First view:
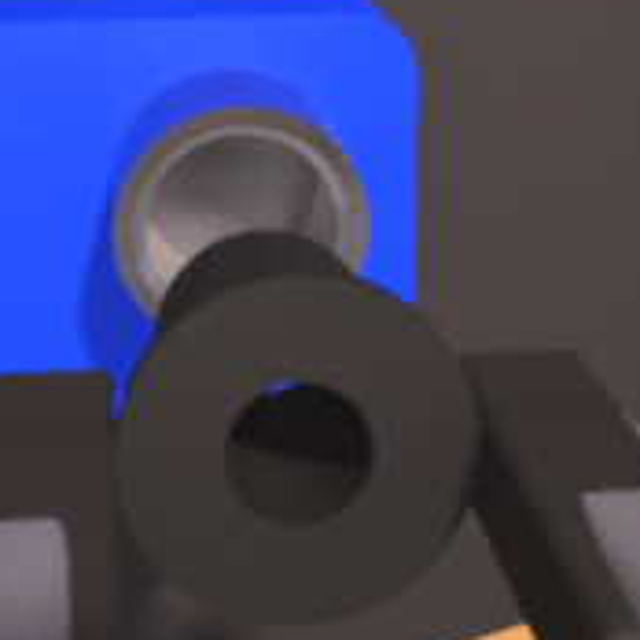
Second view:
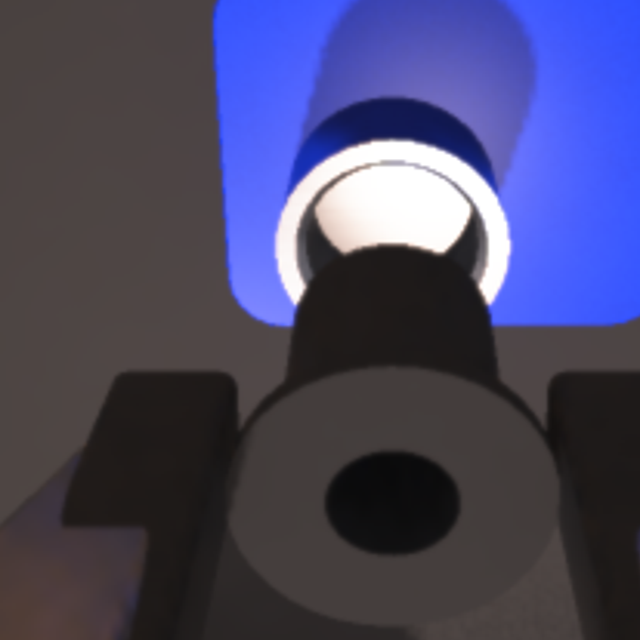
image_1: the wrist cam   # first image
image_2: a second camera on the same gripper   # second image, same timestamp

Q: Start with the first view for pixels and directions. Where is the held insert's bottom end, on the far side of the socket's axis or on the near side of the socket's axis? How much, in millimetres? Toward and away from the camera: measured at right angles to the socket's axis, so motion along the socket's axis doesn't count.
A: 2 mm to the far side
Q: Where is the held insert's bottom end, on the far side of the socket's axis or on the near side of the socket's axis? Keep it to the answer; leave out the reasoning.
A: Far side
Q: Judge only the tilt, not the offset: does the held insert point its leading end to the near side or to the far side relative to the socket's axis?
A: Far side
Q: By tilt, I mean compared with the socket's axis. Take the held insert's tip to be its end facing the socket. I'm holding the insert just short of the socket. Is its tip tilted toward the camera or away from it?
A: Away from the camera.
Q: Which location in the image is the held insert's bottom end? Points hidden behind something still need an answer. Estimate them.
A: [263, 334]
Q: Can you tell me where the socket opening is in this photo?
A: [242, 231]
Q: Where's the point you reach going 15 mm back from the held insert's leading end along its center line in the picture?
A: [286, 410]
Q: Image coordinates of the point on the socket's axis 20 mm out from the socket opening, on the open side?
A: [264, 317]
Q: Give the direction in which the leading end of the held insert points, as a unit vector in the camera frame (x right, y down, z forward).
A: [-0.07, -0.13, 0.99]
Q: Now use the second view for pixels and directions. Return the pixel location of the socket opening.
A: [392, 250]
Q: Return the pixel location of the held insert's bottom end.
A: [392, 328]
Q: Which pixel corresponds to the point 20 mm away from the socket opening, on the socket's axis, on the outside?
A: [392, 348]
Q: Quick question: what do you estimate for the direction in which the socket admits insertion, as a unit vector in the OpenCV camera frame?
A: [0.00, -0.35, 0.94]
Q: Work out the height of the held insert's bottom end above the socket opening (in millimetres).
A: 19
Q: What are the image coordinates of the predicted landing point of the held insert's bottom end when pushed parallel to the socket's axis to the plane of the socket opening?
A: [392, 235]
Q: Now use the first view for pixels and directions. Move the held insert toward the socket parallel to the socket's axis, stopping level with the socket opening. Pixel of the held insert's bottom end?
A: [242, 248]
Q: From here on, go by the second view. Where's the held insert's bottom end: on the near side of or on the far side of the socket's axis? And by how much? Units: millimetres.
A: 2 mm to the near side
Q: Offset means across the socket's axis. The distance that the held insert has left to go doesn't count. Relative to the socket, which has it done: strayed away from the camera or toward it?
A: toward
